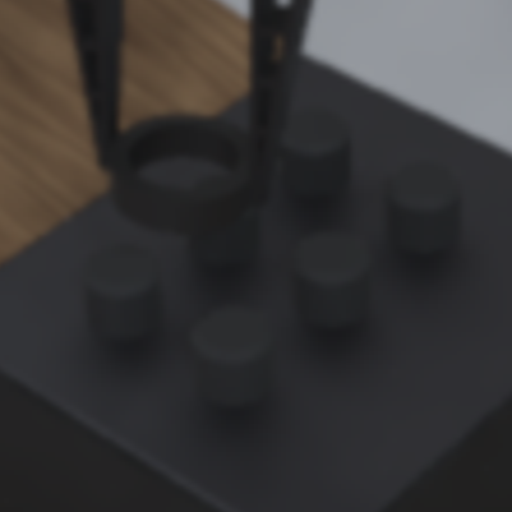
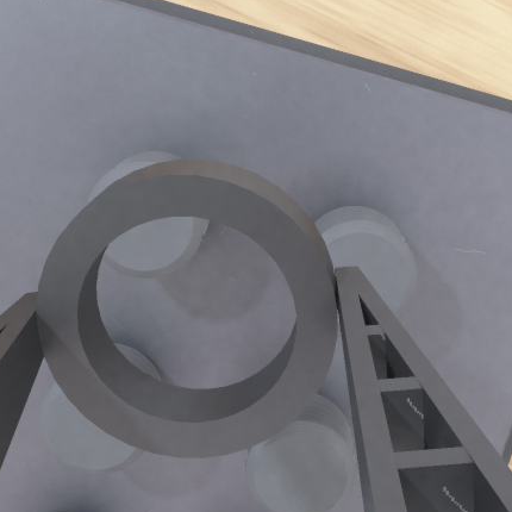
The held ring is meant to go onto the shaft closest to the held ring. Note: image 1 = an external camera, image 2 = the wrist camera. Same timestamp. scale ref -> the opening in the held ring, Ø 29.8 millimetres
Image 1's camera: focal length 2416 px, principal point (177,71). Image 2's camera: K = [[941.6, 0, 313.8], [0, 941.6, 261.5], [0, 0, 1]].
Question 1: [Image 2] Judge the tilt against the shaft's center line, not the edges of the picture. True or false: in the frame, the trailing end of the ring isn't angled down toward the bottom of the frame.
False
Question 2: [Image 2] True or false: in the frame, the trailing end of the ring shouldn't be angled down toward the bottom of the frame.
True
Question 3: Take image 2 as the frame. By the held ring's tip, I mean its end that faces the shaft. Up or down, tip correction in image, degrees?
Down 3°
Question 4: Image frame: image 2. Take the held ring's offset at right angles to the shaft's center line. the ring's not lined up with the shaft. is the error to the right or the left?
to the right
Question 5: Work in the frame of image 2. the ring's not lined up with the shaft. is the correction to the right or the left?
to the left
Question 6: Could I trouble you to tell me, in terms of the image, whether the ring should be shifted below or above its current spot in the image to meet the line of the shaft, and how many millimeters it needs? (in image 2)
Above, 3 mm
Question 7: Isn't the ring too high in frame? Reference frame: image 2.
No
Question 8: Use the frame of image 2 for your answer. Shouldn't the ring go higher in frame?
Yes
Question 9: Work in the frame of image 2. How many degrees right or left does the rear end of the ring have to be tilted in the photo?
2° right.
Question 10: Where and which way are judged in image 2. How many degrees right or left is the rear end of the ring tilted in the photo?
2° left.
